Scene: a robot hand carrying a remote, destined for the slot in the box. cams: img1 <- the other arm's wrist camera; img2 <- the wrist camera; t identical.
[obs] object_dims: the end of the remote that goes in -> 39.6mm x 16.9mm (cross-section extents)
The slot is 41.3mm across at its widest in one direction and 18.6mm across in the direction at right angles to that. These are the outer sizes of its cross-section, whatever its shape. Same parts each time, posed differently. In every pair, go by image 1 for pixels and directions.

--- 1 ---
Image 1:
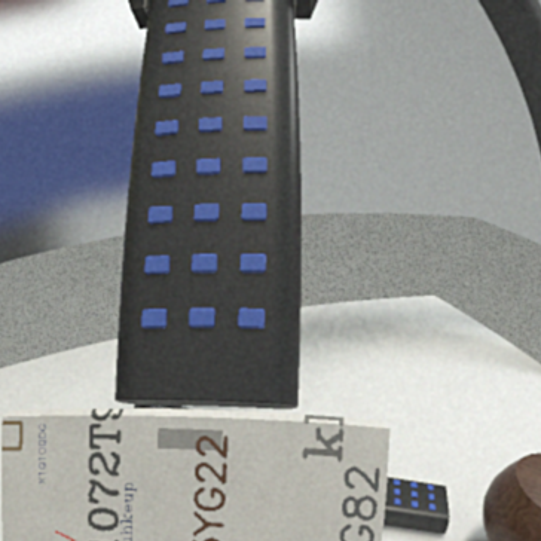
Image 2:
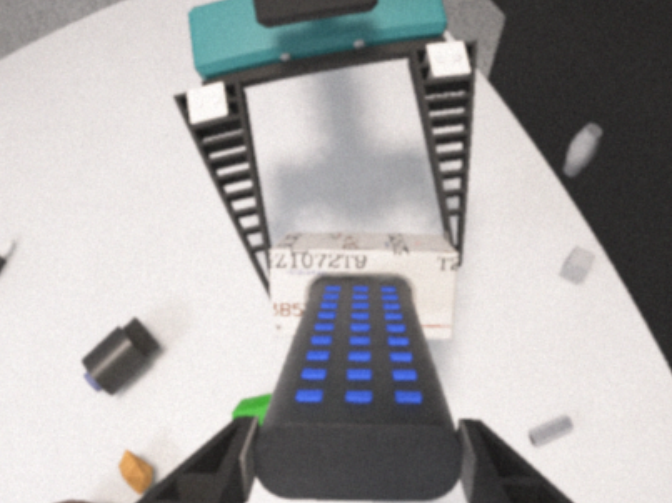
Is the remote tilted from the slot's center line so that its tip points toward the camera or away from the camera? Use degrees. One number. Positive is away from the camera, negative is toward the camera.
0
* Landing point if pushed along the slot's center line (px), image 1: (205, 415)

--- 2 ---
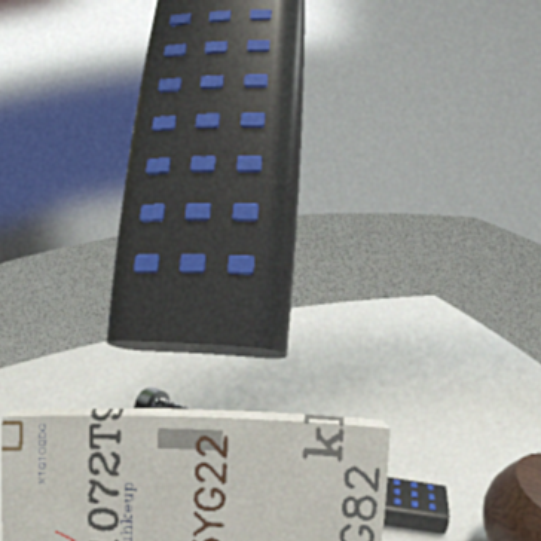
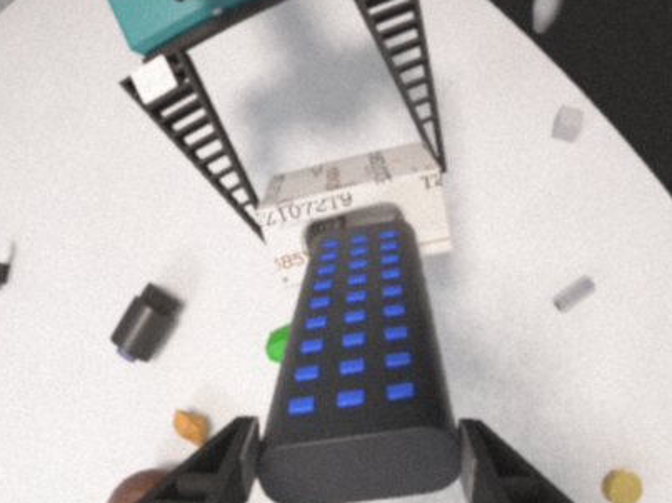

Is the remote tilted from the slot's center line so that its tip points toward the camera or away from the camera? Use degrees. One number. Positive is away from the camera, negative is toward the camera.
3
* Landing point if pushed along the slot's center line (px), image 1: (192, 414)

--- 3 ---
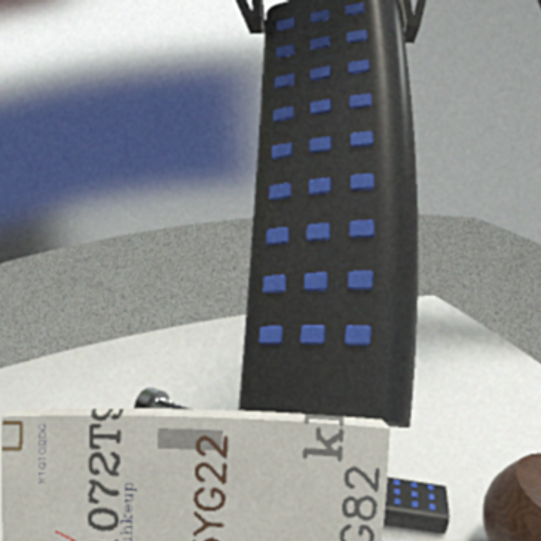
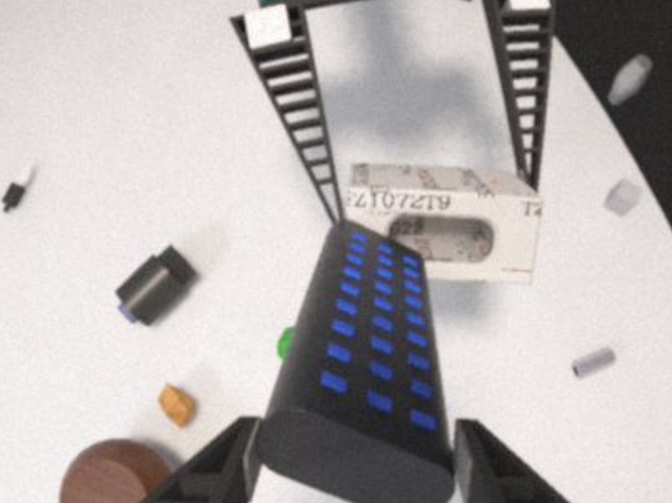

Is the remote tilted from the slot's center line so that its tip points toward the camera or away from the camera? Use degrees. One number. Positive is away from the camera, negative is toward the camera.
0
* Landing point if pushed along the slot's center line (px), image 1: (321, 422)

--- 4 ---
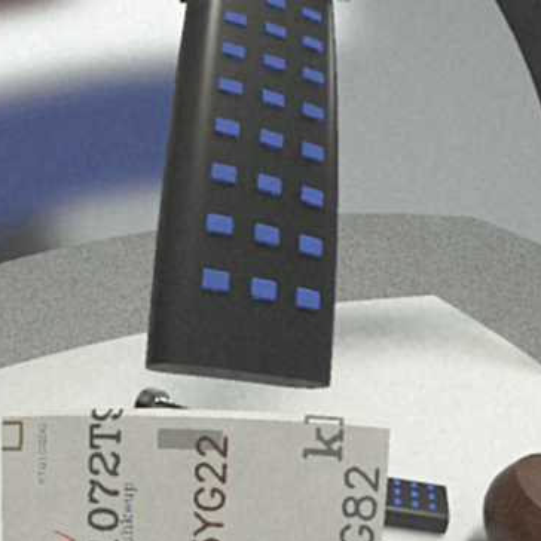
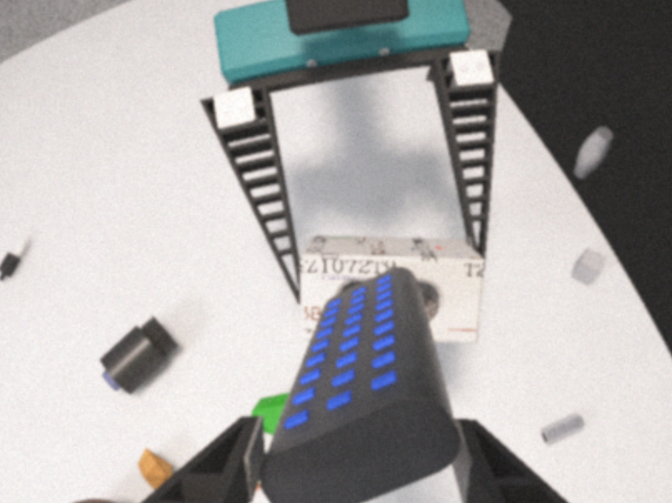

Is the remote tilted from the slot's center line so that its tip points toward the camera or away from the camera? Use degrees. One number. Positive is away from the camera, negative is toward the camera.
1
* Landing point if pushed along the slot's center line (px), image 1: (238, 415)
